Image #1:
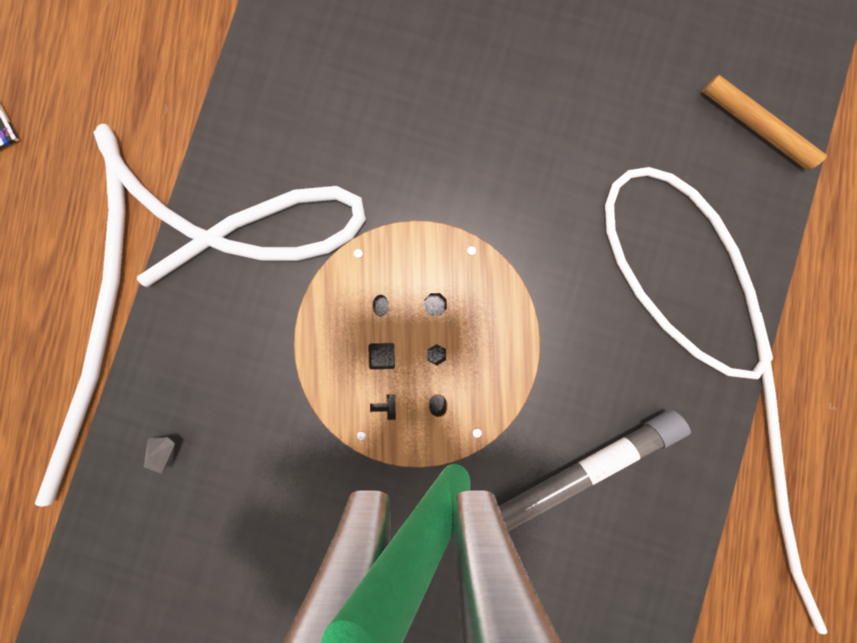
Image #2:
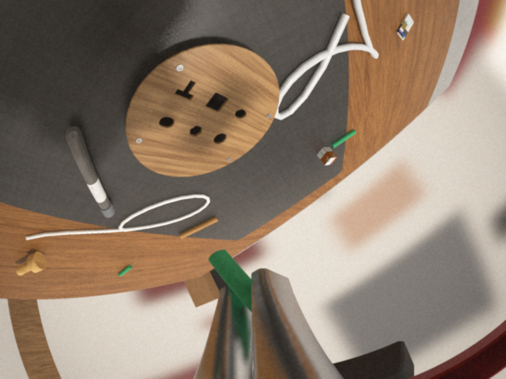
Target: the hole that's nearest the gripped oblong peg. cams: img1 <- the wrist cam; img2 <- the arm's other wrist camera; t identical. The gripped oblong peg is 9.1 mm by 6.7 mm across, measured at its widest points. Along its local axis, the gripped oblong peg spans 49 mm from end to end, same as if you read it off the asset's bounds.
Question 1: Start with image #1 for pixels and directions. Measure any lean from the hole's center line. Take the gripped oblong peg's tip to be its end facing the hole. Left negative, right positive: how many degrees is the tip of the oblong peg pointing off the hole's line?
18°

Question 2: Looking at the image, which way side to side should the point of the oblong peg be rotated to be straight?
Left

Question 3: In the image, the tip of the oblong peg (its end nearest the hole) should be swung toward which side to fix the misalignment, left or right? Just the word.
left
